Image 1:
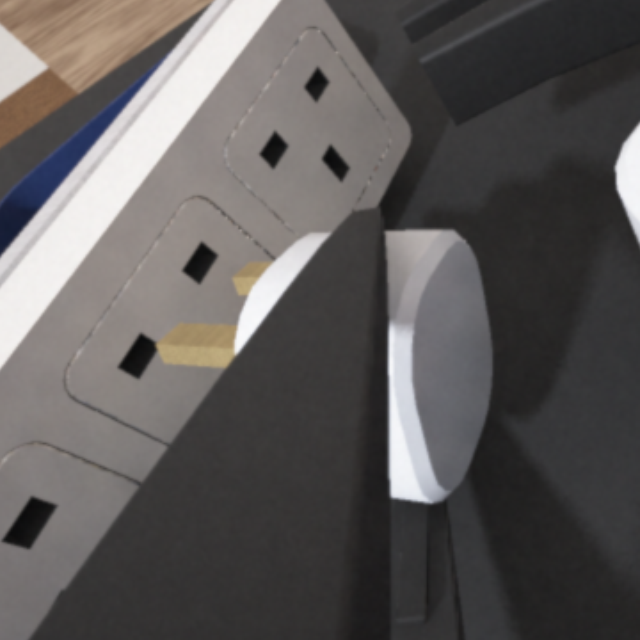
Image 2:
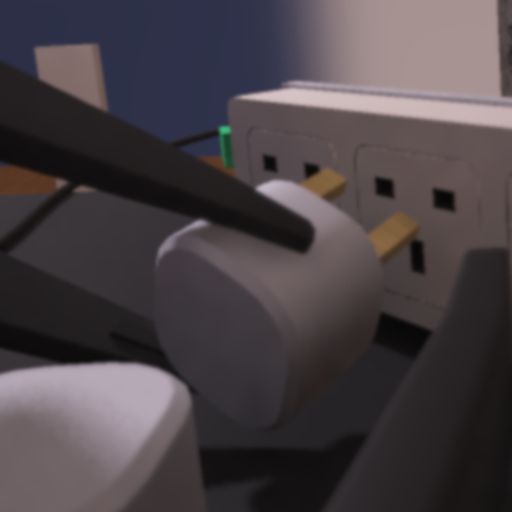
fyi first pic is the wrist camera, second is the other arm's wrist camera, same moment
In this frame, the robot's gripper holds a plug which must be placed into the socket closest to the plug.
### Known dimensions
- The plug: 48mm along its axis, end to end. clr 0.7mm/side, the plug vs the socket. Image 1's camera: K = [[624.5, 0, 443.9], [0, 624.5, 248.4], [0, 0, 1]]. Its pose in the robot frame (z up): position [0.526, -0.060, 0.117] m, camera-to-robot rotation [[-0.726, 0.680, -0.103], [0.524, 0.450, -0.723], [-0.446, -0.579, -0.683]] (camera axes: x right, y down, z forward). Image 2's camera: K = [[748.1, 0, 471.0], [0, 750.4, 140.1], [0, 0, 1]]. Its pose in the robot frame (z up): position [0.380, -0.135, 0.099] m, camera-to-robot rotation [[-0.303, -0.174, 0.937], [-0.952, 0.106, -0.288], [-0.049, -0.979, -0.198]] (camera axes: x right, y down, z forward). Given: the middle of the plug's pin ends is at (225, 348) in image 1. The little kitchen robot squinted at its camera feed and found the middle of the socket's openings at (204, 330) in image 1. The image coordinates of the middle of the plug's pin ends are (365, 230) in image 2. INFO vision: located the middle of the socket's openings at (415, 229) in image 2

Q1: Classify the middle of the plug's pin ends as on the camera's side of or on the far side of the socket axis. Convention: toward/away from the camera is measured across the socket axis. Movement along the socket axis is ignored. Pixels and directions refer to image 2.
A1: far side
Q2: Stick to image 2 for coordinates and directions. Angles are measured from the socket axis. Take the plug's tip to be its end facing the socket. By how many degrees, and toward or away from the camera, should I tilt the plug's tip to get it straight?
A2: 6 degrees, toward the camera.
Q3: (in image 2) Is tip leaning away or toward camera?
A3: away
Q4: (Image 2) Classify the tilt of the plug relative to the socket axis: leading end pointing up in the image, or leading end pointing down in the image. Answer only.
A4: up
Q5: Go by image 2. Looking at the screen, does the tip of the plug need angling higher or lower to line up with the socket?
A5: Lower
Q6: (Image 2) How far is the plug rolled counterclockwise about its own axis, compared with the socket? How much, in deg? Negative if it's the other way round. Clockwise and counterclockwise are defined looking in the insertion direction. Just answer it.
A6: -27
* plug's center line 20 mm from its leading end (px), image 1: (313, 353)
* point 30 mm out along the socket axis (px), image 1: (301, 349)
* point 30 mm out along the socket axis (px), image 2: (321, 263)
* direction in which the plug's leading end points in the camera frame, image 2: [0.50, -0.36, 0.79]
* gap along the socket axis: 13.3 mm
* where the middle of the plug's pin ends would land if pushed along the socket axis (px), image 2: (404, 216)
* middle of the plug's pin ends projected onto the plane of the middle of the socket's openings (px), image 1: (185, 340)
